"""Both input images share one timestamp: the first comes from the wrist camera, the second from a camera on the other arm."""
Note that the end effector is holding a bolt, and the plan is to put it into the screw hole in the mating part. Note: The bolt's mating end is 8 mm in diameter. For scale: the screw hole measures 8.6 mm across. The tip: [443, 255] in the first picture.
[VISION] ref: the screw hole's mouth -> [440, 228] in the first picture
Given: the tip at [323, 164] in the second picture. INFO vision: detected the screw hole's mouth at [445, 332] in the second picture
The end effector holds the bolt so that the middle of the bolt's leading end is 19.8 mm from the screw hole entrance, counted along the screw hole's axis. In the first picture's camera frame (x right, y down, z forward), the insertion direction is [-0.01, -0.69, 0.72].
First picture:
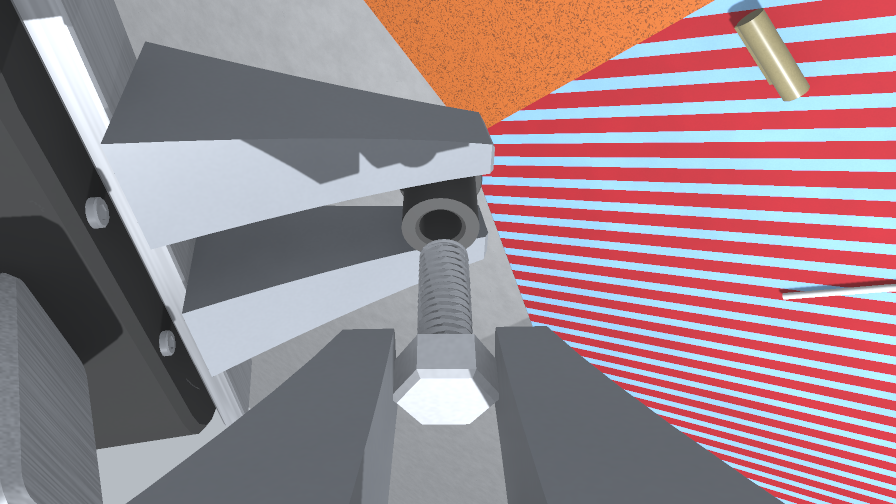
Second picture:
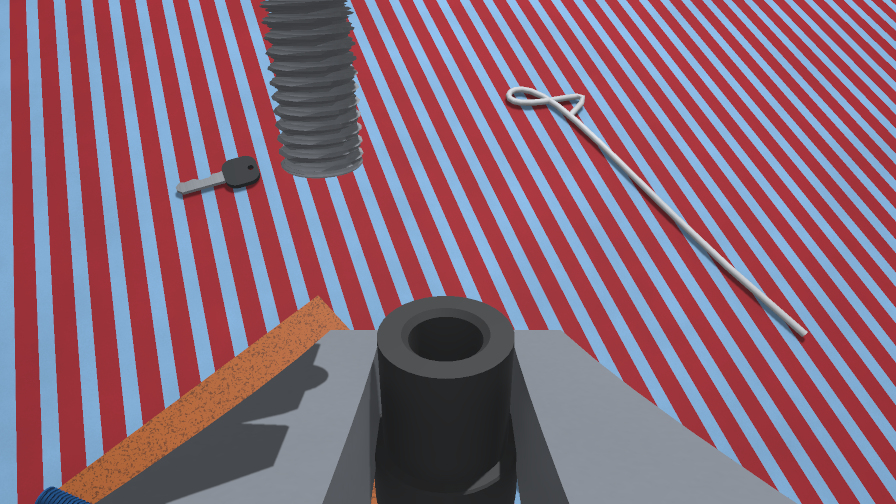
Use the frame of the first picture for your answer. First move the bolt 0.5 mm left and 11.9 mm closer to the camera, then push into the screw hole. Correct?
Not yet. That move goes the wrong way. Shift the bolt 0.5 mm left and 11.9 mm farther from the camera. Then push it straight in.
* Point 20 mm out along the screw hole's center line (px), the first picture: [441, 305]
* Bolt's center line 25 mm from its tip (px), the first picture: [446, 392]
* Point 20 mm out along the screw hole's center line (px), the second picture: [445, 163]
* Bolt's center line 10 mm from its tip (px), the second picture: [312, 58]
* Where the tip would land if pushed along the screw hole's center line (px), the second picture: [340, 331]
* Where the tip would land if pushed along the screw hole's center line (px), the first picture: [442, 180]
